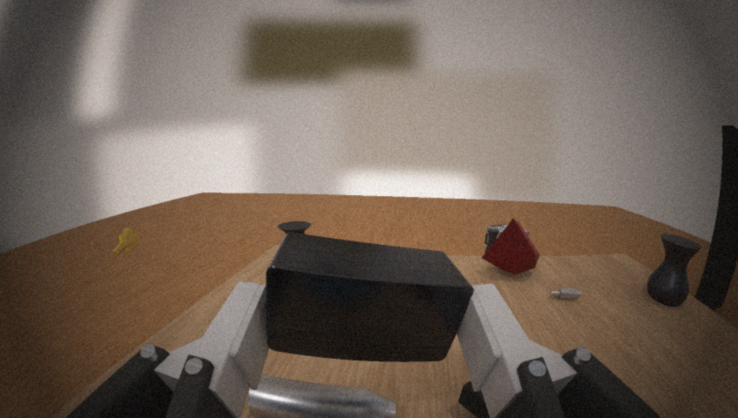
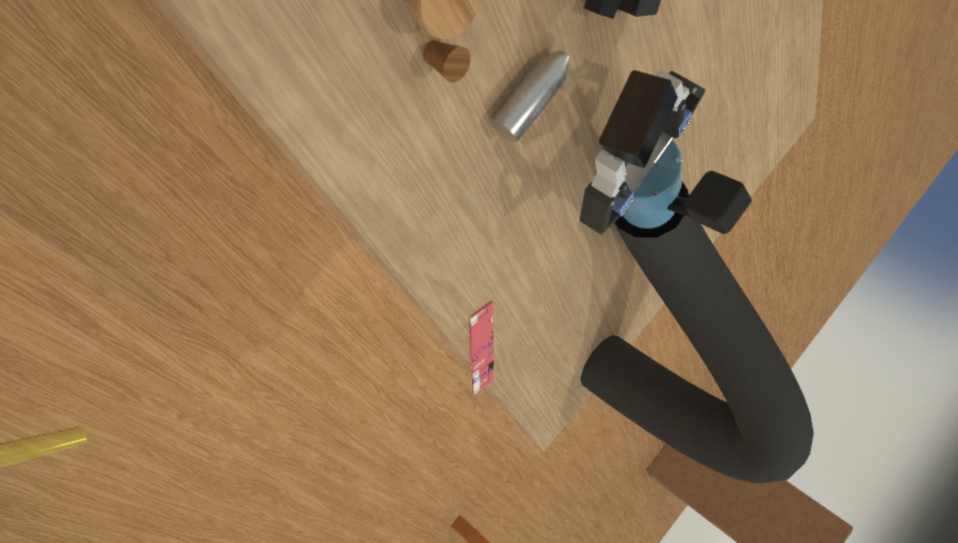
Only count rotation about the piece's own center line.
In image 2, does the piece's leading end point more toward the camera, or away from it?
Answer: Toward

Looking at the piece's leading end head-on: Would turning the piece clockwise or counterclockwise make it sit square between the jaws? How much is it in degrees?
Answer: Clockwise, 9°

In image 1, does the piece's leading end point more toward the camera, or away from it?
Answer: Away

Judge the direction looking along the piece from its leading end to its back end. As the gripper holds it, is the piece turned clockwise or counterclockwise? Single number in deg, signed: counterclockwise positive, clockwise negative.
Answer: 9
